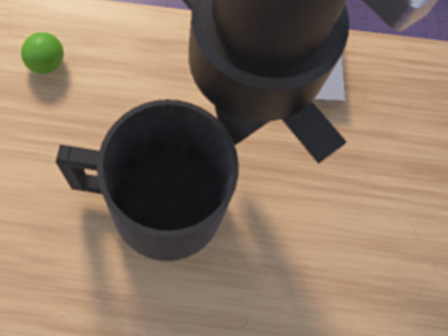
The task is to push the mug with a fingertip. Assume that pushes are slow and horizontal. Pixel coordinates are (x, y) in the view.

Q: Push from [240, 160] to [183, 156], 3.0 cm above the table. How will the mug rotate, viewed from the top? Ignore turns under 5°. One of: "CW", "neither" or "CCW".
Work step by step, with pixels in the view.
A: In the view, it goes mostly left.
The center of mass is at [159, 187]. Projected to the push's height, it's at [159, 192].
The push's line passes above the center of mass.
Pushing left, above the center of mass, turns it counterclockwise.
Answer: CCW
